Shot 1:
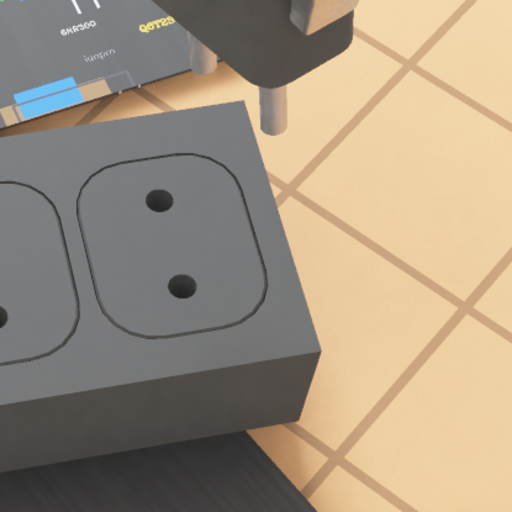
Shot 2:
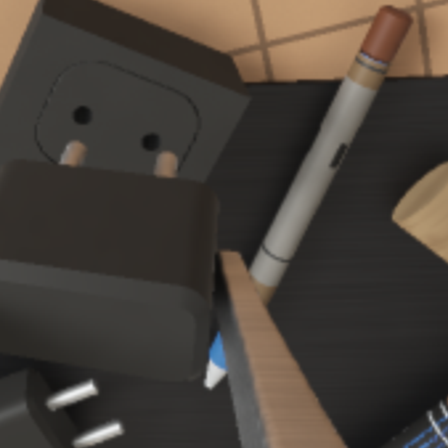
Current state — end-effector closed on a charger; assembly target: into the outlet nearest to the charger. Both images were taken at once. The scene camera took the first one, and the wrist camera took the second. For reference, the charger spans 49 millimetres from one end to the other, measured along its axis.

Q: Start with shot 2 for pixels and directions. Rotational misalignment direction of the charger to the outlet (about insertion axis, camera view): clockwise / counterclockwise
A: counterclockwise
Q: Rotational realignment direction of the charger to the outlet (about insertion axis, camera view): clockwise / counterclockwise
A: clockwise
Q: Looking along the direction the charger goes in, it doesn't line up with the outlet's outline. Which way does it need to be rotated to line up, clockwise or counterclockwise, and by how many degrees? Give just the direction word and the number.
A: clockwise 23
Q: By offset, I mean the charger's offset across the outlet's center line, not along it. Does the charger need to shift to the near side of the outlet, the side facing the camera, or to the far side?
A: far
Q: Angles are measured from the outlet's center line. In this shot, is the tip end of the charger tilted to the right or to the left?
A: It's tilted to the right.
